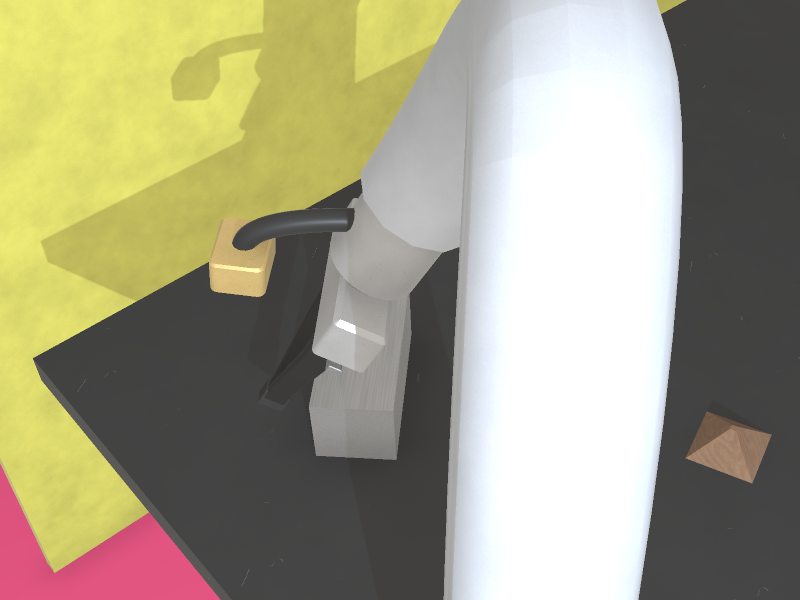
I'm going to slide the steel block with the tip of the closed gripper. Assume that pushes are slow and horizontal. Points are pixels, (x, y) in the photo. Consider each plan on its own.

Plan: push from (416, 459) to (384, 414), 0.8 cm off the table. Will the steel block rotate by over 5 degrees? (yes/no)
yes

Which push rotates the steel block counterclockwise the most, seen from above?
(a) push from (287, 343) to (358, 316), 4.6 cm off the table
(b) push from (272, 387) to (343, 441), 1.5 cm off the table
(b)

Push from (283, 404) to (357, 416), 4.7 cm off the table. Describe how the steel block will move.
It slides, and turns counterclockwise by about 30° (seen from above).

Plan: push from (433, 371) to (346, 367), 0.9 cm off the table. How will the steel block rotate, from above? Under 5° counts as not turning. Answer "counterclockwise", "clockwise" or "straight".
counterclockwise
